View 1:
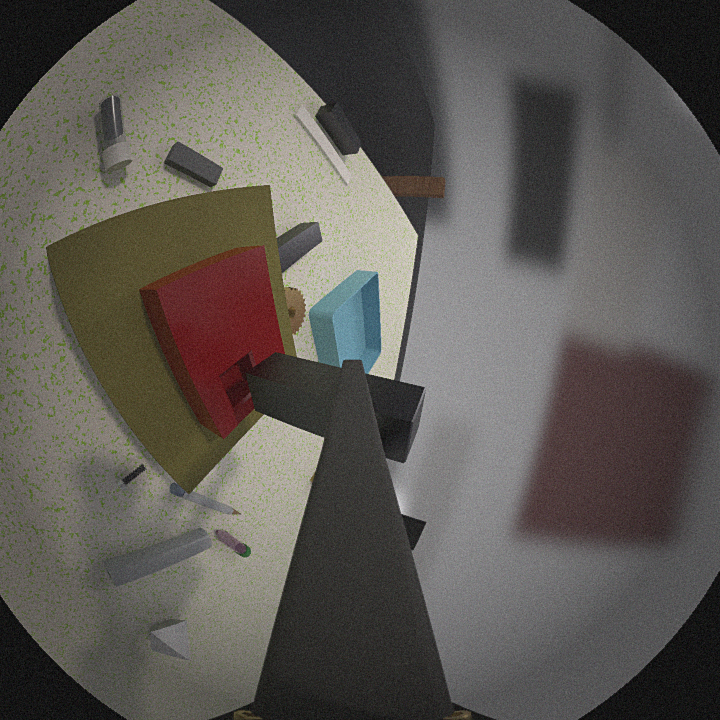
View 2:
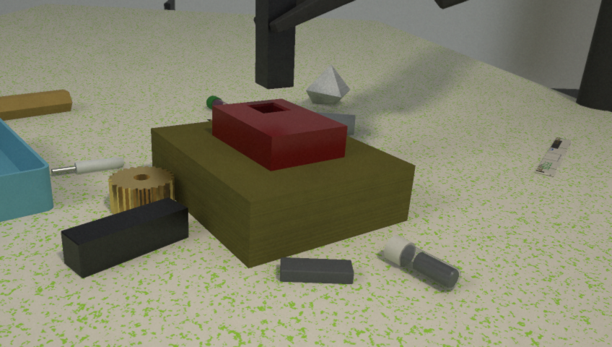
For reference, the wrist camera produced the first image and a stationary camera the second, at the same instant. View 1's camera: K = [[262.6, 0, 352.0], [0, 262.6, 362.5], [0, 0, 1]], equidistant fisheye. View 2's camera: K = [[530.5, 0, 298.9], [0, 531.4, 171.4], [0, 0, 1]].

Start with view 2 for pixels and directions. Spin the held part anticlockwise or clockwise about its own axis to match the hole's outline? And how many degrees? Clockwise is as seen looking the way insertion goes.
7° anticlockwise

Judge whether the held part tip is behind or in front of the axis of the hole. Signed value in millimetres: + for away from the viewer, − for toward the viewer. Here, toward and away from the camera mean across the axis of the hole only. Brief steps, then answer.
View 2: leading end at (274, 85), hole at (268, 107)
View 1: leading end at (264, 380), hole at (242, 381)
Let g be the gap along the axis, d the offset away from view 2's camera, and s the offset to the right in view 2
s ≈ 3.2 mm
In view 2 it looks 16.5 mm out along the axis: 0.97 g + 0.25 d = 16.5
In view 1 it looks -4.2 mm across the axis (down is positive): 0.94 d + 0.33 s = -4.2
Solving: g = 18.5 mm, d = -5.6 mm
=> -5.6

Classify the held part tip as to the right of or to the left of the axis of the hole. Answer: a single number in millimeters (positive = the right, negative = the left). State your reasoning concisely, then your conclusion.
Leading end at (274, 85), hole at (268, 107)
Gap along the axis ≈ 18.5 mm
Pushed straight in, it lands at (273, 109)
Its miss has a component of 4.3 px to the right
Scale that way ≈ 1.34 px/mm
Offset = 4.3 / 1.34 = 3.2 mm
=> 3.2

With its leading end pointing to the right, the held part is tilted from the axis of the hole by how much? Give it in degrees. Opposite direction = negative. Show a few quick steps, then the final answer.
Leading end at (274, 85)
50 mm back along its center line: (275, 14)
If it were straight, that would be at (277, 14)
The difference has a component of 2.0 px to the left
At about 1.44 px/mm, that's 2.0 / 1.44 = 1.4 mm
Its tail end leans asin(1.4 / 50) = 2° that way, so its leading end points to the right
=> 2

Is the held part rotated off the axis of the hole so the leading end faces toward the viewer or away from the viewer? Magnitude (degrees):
1° away

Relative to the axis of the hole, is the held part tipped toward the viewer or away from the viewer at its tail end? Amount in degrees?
1° toward
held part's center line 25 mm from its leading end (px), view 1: (307, 394)
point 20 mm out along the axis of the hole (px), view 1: (269, 392)
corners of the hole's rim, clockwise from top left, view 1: (221, 377), (250, 353), (260, 385), (235, 408)
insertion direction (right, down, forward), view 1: [-0.89, -0.22, 0.39]
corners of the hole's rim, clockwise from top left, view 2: (249, 105), (273, 103), (288, 109), (264, 112)
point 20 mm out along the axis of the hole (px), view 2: (270, 81)
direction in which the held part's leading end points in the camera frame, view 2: [-0.04, 0.92, 0.38]
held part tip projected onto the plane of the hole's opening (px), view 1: (239, 371)
